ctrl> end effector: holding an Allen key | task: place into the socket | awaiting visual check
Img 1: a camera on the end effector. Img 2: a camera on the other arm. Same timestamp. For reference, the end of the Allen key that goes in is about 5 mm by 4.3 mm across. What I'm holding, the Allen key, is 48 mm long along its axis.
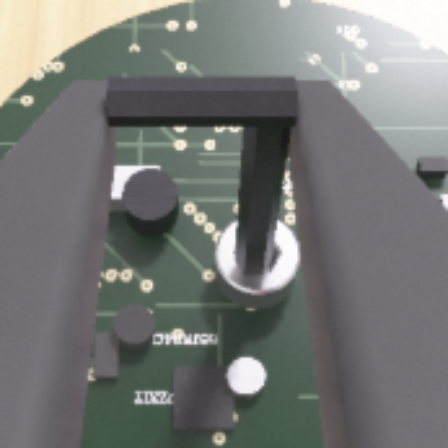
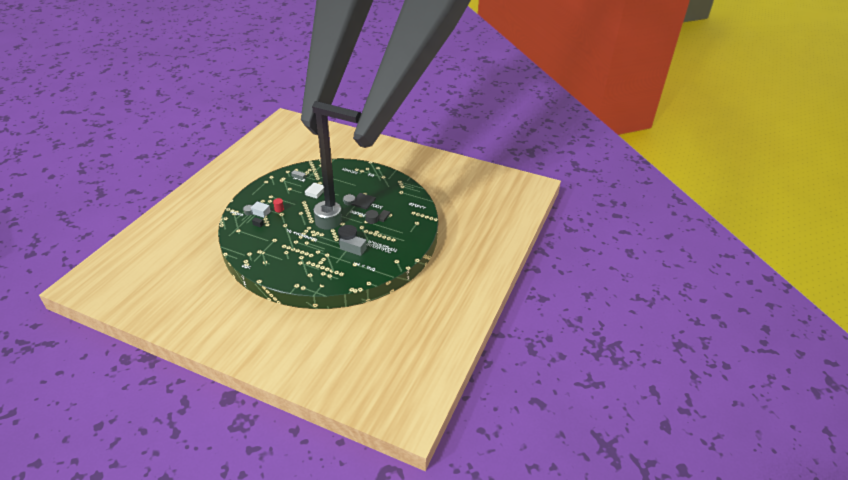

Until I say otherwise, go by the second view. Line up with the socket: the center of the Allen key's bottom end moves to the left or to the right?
left
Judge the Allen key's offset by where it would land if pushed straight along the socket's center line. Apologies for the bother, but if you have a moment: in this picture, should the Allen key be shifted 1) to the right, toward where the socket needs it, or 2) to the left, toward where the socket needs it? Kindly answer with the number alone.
2
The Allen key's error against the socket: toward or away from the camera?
Away
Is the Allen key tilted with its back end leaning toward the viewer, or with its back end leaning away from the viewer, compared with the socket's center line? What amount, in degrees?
0.0°
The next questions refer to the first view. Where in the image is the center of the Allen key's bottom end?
(252, 260)
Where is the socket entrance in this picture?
(258, 252)
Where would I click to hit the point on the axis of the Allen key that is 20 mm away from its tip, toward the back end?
(259, 202)
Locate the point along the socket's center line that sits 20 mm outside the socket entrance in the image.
(265, 193)
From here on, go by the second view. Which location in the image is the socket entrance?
(327, 208)
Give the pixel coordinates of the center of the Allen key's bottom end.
(330, 204)
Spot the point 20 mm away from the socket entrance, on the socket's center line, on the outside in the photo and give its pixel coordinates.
(323, 169)
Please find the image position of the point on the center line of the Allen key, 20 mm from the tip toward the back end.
(326, 165)
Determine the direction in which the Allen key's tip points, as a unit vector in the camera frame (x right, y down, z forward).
[-0.02, 0.76, 0.65]
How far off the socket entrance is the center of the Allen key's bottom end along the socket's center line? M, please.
0.001 m
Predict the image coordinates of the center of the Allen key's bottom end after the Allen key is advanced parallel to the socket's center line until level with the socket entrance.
(330, 206)
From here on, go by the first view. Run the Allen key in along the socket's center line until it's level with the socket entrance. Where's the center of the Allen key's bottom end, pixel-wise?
(252, 263)
